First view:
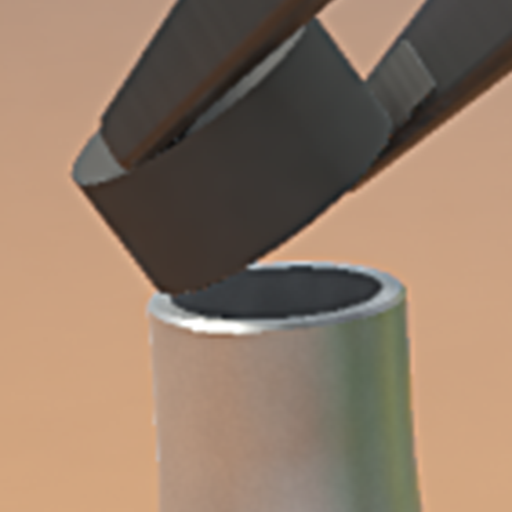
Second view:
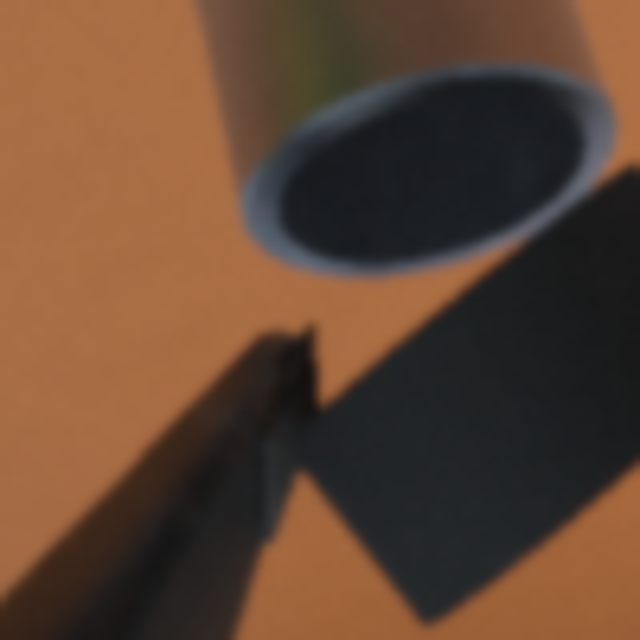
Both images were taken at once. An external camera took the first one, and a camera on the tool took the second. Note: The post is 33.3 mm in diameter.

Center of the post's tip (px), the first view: (276, 292)
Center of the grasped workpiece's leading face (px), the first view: (273, 203)
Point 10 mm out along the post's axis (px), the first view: (272, 216)
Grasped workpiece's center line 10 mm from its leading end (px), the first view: (227, 142)
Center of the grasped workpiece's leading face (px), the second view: (464, 300)
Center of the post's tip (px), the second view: (435, 182)
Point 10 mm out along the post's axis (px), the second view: (463, 283)
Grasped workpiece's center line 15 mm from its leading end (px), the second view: (577, 442)
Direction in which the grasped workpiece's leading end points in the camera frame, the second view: [-0.63, -0.77, 0.08]
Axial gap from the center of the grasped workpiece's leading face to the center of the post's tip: 11.5 mm
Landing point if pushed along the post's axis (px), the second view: (432, 183)
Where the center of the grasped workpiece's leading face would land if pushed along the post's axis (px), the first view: (278, 291)
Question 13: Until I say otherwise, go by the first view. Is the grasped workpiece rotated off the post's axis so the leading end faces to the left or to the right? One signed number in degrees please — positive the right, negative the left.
+32
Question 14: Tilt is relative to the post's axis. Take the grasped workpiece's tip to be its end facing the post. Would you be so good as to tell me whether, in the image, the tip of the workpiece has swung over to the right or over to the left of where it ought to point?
It has swung 32° over to the right.
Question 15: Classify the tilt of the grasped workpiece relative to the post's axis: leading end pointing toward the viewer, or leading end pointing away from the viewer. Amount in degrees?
Away, 5 degrees
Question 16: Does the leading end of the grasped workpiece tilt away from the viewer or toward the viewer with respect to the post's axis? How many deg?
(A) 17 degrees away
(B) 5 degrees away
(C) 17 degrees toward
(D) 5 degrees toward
B
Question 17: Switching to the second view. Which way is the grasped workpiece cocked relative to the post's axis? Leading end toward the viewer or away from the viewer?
Toward
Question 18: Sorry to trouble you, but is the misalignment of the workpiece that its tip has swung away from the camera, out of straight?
No
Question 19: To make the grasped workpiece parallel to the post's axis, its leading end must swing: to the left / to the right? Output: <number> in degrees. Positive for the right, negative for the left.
+23
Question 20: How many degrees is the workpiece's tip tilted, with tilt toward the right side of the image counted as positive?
-23°
